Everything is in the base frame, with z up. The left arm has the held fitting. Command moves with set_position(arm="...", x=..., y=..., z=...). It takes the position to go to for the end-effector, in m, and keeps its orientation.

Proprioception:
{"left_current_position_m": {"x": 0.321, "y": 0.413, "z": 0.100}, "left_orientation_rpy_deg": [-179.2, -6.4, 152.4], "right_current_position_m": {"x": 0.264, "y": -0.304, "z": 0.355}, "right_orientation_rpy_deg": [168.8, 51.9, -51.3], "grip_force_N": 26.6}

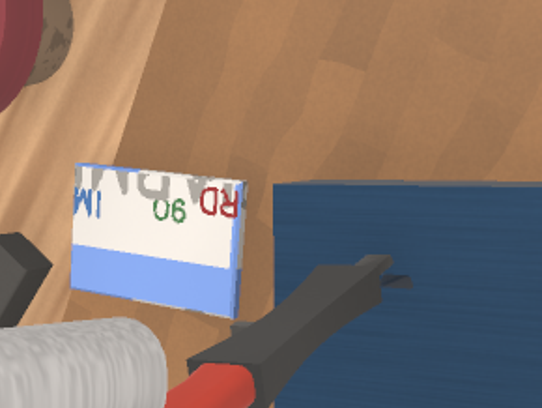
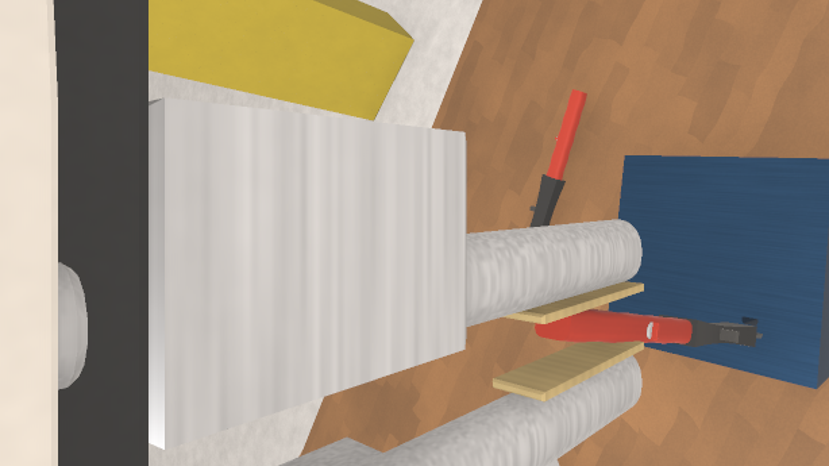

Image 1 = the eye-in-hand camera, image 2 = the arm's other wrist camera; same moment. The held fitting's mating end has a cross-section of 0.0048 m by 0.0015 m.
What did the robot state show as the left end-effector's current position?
{"x": 0.321, "y": 0.413, "z": 0.100}
